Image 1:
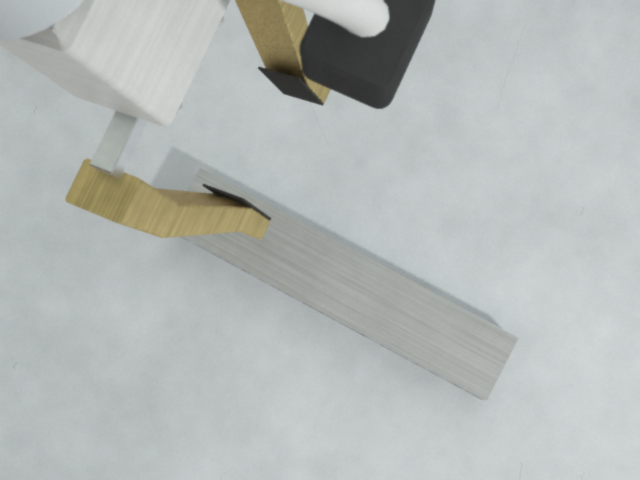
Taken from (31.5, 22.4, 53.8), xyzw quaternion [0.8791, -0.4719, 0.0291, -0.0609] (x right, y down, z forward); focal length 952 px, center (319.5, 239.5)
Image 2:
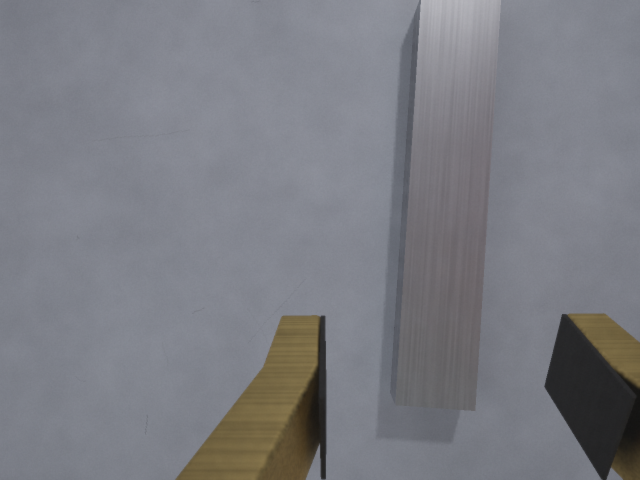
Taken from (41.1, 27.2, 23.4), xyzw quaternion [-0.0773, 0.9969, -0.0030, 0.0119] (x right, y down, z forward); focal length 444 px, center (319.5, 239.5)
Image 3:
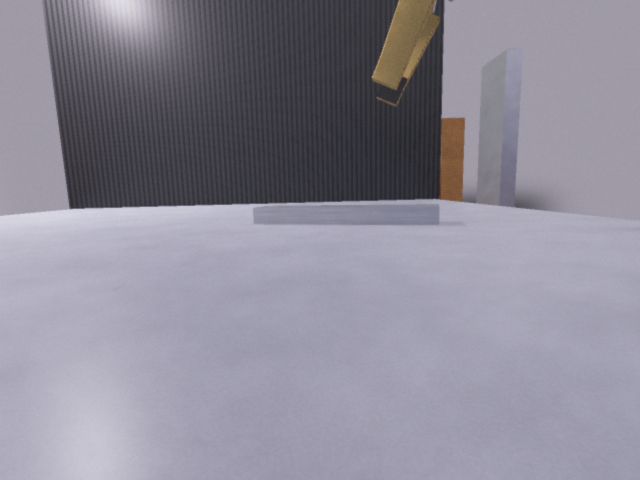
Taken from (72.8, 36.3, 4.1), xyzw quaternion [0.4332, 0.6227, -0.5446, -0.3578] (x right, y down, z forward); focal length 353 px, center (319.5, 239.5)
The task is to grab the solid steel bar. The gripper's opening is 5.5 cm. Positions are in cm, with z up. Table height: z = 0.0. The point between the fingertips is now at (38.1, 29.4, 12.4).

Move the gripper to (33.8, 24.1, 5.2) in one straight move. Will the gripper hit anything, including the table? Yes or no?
No

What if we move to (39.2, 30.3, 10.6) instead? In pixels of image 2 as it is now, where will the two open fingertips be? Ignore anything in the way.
(285, 363) and (476, 362)

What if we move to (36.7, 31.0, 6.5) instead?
(357, 362) and (504, 362)
